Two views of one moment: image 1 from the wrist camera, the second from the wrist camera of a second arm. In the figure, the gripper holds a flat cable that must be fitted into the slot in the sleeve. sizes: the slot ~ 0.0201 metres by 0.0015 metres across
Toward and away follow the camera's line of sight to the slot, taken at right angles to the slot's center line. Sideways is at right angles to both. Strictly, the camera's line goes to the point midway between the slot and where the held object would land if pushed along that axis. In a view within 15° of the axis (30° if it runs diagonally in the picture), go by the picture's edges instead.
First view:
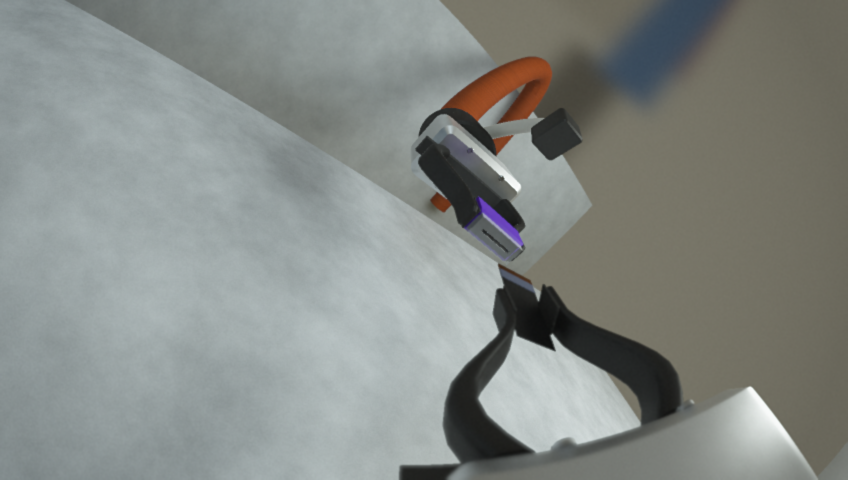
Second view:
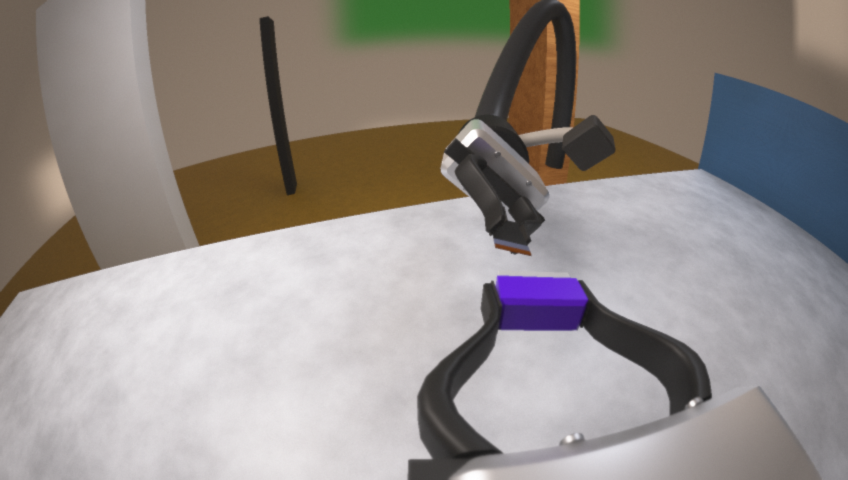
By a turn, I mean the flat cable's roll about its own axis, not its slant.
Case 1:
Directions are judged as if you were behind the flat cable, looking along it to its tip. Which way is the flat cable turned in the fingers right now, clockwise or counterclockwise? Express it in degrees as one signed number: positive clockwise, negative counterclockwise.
28

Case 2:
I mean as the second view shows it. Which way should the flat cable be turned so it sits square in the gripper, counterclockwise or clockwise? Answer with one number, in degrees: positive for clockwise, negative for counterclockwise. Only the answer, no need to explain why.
28

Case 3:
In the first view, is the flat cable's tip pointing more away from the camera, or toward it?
Away

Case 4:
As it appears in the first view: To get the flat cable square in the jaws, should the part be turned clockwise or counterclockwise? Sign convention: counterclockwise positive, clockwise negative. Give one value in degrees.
28
